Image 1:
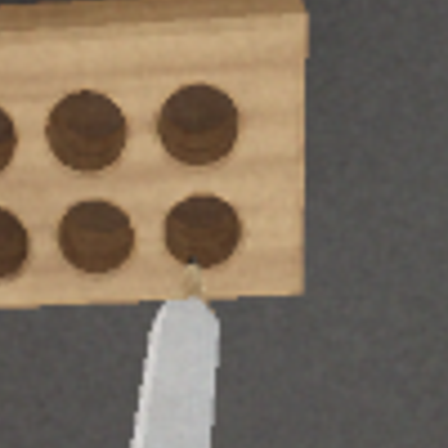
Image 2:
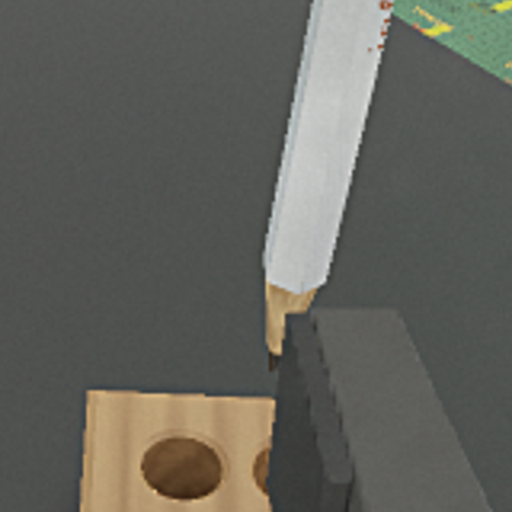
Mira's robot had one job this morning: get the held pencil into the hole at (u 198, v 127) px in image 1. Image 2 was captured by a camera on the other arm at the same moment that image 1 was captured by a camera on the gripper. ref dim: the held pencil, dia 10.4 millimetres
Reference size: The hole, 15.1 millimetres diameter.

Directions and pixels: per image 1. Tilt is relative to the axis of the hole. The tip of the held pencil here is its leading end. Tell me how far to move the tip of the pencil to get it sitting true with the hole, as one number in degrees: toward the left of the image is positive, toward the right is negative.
3°

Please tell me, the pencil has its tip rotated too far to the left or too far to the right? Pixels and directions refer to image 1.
Too far to the right.

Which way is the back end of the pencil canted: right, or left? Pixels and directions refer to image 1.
It's canted left.

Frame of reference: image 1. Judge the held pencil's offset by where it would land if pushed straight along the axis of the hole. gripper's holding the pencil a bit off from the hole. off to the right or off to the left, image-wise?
to the left

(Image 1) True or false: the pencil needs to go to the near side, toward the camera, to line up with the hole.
True

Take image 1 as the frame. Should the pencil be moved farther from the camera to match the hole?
No

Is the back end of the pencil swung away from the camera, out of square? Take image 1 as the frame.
Yes

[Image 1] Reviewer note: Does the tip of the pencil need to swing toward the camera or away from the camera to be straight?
The tip needs to swing 3° away from the camera.

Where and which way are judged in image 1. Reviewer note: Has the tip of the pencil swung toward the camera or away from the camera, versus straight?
The tip has swung 3° toward the camera.
